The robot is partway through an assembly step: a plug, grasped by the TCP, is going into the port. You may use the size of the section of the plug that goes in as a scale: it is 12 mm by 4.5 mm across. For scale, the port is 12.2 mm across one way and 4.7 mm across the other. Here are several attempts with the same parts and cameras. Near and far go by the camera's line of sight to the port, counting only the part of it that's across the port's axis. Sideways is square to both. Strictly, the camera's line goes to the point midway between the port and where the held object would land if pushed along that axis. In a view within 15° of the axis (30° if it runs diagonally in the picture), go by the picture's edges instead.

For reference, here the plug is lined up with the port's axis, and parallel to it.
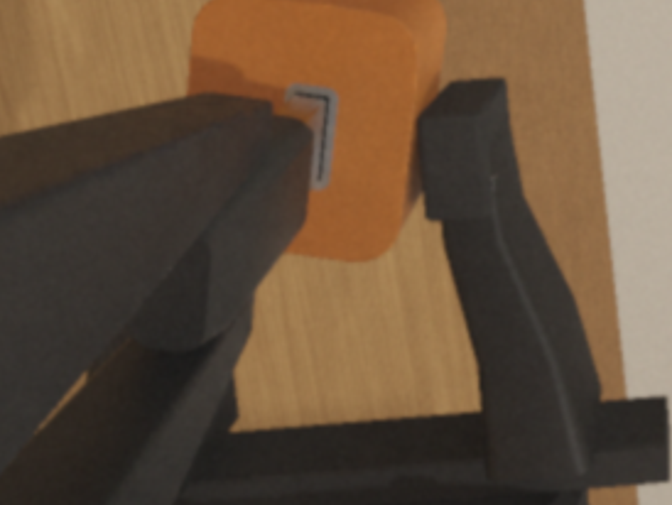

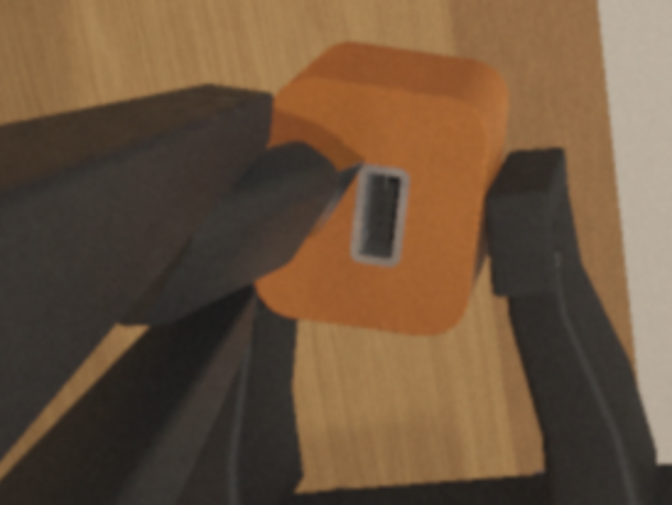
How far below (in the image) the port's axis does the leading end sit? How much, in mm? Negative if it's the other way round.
-6
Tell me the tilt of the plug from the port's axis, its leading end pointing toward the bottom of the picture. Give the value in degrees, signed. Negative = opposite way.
12
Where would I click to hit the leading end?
(330, 187)
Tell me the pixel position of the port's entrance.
(379, 215)
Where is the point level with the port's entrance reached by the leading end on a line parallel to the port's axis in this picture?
(340, 174)

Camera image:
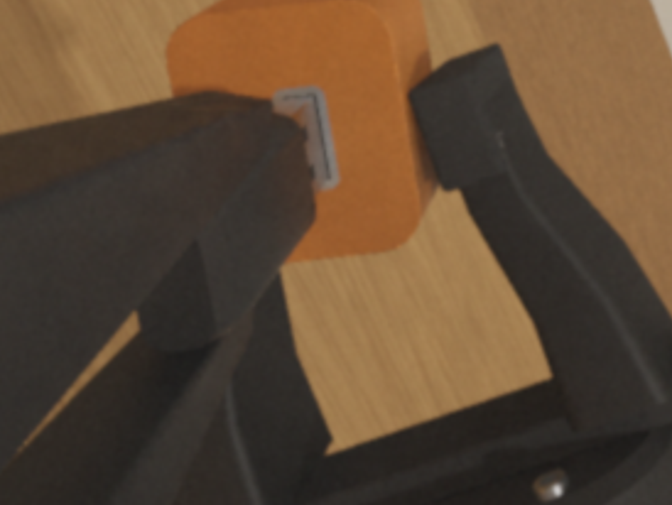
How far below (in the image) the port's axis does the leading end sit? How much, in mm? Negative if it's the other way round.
0
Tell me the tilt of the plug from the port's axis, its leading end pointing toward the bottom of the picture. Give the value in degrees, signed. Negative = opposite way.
0
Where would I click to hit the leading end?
(304, 140)
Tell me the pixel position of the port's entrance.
(306, 139)
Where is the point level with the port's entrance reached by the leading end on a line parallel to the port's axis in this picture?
(305, 139)

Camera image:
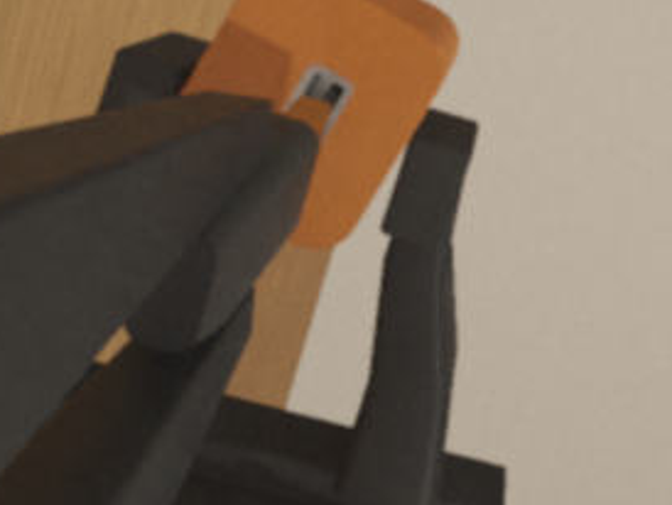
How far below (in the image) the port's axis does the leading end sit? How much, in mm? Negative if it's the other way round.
1
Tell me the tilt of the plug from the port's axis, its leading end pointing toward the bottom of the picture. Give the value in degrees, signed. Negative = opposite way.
-4
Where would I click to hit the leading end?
(305, 139)
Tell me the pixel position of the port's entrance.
(308, 116)
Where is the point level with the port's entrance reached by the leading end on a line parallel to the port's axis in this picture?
(319, 123)

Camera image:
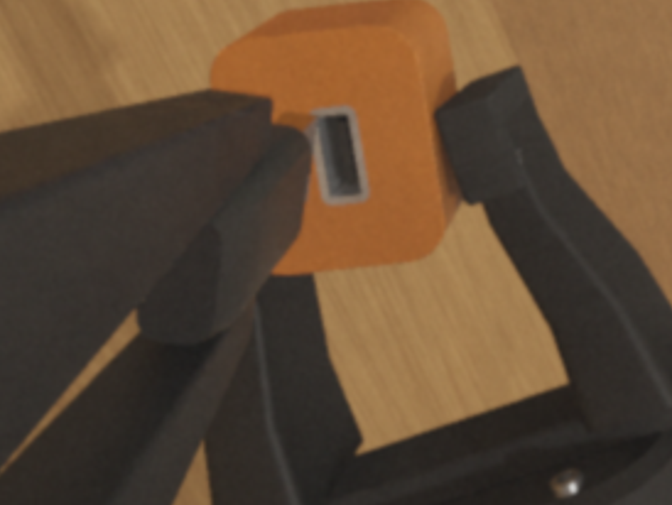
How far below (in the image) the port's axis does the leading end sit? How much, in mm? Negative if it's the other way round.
-4
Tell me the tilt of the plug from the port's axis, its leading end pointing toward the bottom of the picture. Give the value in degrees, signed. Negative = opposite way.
4
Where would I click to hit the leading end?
(296, 156)
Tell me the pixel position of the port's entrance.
(338, 155)
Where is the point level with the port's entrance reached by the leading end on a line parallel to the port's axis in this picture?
(321, 130)

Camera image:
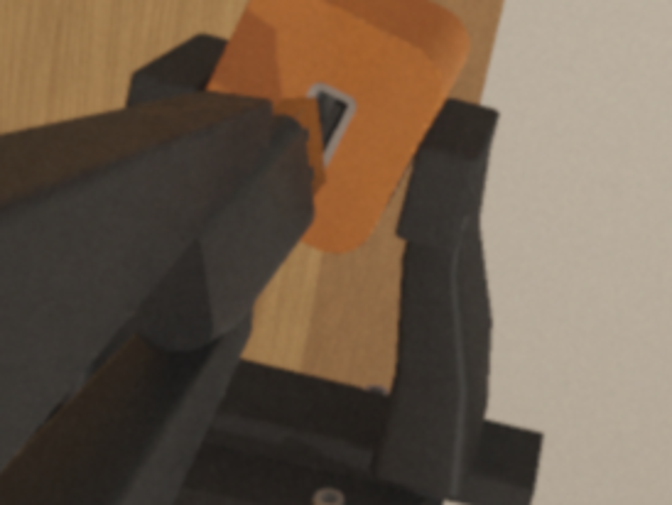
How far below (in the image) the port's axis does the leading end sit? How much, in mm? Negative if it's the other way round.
-4
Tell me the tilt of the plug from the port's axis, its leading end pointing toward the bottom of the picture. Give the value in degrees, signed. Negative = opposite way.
4
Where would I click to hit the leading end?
(305, 139)
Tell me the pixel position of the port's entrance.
(316, 131)
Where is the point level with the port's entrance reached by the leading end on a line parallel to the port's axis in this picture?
(331, 107)

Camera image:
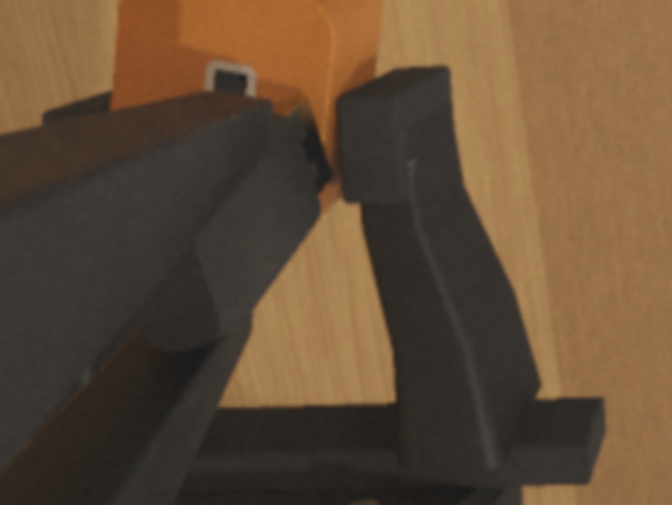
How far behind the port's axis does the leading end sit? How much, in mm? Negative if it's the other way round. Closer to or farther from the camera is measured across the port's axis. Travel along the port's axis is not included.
-8
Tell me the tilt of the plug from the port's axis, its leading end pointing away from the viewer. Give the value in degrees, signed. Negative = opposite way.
4
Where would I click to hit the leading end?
(305, 139)
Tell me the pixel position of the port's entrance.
(227, 114)
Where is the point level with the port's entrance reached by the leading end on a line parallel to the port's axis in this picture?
(309, 136)

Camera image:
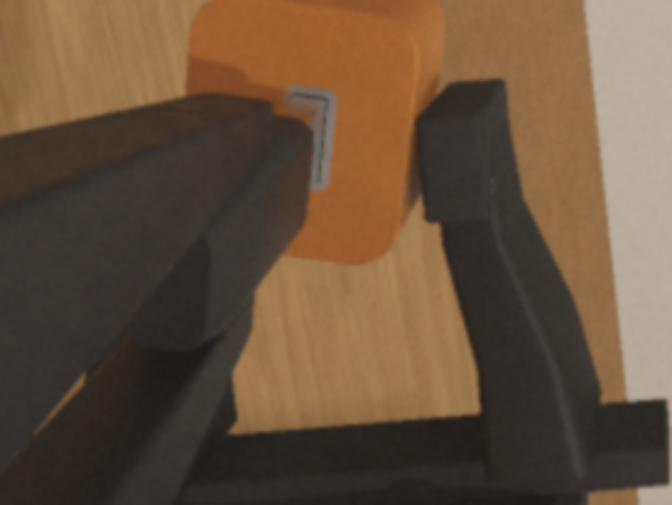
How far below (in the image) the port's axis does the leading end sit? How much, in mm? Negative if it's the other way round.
0
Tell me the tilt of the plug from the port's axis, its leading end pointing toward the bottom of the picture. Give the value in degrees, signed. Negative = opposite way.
0
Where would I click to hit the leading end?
(305, 139)
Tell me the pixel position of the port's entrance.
(306, 138)
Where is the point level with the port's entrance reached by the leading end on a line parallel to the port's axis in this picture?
(306, 138)
